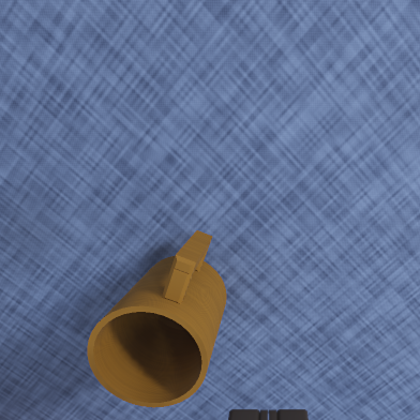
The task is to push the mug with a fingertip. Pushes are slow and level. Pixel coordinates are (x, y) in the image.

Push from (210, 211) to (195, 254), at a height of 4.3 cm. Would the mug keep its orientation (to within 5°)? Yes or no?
Yes
